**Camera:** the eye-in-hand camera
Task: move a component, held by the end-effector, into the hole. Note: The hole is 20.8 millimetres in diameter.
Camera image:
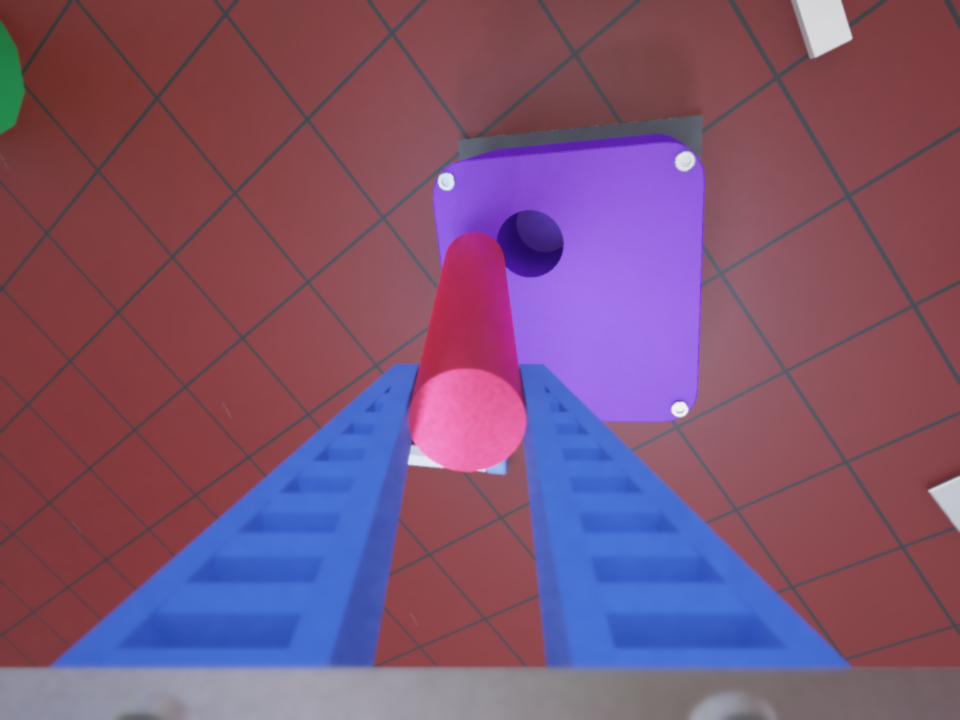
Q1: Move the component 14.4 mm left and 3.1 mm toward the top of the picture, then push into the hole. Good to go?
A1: Not yet. That move goes the wrong way. Swing the component's tail end 13 degrees left, pivoting on its leading end. Move the component 14.4 mm right and 3.1 mm toward the top of the picture. Then slide it straight in.
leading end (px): [474, 261]
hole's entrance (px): [529, 244]
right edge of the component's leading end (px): [504, 261]
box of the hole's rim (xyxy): [496, 210, 563, 277]
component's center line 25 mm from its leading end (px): [473, 286]
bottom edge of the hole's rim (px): [528, 277]
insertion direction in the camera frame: [0.22, -0.38, 0.90]
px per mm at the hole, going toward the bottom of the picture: 3.3
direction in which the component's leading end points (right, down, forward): [0.00, -0.40, 0.92]
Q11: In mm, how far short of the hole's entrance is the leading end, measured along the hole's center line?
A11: Unclear from nearly end-on: about 0 to 16 mm. A look from the side would settle it.
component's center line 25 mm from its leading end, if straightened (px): [452, 284]
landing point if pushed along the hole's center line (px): [483, 252]
